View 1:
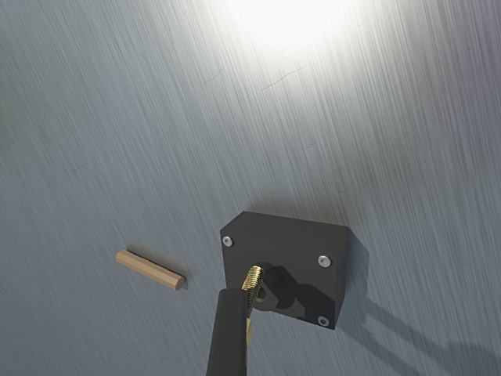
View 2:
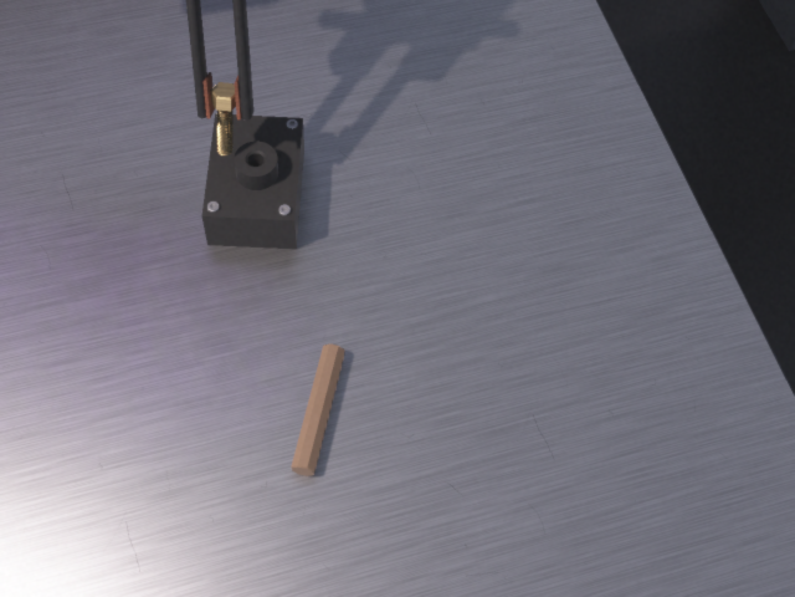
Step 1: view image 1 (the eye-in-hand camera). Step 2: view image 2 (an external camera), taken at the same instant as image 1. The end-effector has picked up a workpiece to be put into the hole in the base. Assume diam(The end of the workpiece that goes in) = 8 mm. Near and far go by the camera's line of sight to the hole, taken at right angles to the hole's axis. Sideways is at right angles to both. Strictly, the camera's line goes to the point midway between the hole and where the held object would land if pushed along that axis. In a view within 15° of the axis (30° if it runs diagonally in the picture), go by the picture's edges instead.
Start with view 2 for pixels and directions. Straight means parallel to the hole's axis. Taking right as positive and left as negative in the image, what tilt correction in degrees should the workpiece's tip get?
6°

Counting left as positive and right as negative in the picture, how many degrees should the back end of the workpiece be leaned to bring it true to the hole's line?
6°

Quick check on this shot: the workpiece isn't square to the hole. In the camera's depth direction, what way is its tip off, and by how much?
Toward the camera, 10°

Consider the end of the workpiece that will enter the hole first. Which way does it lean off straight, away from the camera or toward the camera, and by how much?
Toward the camera, 10°

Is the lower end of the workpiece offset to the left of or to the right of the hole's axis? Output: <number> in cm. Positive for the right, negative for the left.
-1.51

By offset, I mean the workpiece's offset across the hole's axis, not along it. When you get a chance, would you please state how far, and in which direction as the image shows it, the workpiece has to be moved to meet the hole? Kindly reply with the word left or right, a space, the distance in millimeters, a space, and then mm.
right 15.1 mm

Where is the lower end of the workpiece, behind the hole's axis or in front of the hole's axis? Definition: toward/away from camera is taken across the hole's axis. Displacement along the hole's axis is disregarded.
behind

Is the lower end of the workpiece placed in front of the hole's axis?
no
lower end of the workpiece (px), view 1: (257, 272)
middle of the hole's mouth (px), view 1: (258, 293)
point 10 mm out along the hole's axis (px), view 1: (249, 305)
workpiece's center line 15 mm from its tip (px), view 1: (248, 293)
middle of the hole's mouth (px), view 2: (255, 158)
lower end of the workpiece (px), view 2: (224, 150)
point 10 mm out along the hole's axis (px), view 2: (254, 147)
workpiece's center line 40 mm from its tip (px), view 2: (224, 90)
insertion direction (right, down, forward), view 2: [-0.05, 0.48, 0.88]
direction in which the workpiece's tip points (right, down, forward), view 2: [-0.12, 0.63, 0.76]
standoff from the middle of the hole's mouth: 0.29 cm
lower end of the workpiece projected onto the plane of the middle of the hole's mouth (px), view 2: (225, 154)
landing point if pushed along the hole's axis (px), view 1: (259, 268)

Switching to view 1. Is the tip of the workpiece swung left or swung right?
It's swung left.

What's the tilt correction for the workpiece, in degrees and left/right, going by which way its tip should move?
11° right
